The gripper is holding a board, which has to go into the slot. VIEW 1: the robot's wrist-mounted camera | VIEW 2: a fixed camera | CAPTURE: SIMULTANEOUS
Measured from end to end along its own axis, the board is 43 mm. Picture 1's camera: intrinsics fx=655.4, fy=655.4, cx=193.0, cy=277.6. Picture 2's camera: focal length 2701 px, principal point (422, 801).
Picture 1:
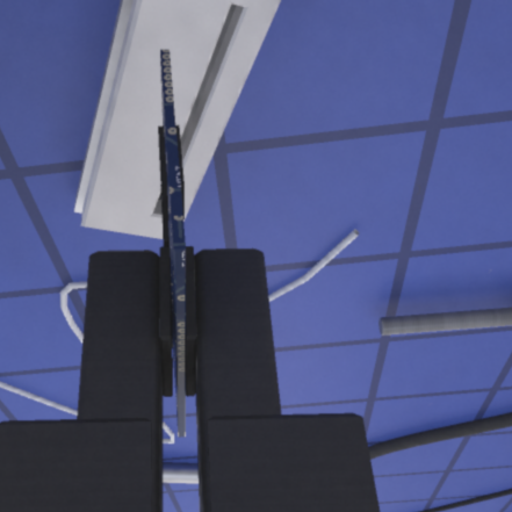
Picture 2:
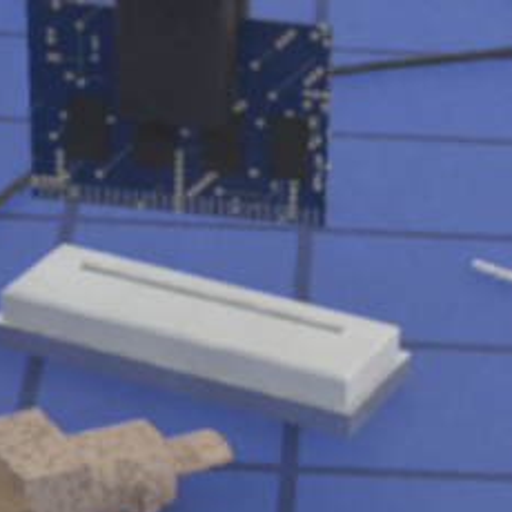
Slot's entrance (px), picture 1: (191, 128)
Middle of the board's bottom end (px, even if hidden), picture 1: (168, 180)
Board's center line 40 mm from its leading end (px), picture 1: (180, 352)
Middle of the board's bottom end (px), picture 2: (178, 211)
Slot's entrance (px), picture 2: (208, 296)
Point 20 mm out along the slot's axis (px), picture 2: (208, 210)
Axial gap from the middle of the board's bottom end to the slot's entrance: 22 mm
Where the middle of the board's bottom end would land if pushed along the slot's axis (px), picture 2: (179, 305)
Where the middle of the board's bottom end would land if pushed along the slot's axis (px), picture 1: (167, 110)
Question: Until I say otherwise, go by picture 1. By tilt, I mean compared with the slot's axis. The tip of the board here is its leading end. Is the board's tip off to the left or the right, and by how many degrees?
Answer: The left, 2.0°
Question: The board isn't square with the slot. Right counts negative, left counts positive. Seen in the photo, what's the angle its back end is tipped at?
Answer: -2.0°
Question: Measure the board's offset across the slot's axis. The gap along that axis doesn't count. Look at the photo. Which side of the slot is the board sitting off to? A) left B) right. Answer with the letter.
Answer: A
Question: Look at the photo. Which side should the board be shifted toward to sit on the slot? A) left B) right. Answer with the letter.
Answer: B
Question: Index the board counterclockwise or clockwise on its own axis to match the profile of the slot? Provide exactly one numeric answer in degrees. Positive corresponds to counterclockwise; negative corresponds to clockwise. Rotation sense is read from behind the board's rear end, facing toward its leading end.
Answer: -16.2
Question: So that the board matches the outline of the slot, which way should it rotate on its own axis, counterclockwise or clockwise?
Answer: Clockwise
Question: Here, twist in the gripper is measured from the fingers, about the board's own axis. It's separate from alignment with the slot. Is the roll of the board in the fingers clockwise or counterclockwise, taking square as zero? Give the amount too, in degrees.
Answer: 0.0°
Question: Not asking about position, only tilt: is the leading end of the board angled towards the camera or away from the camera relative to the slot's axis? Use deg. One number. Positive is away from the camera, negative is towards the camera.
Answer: 0.1
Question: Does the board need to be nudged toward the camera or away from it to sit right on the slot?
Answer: Away from it
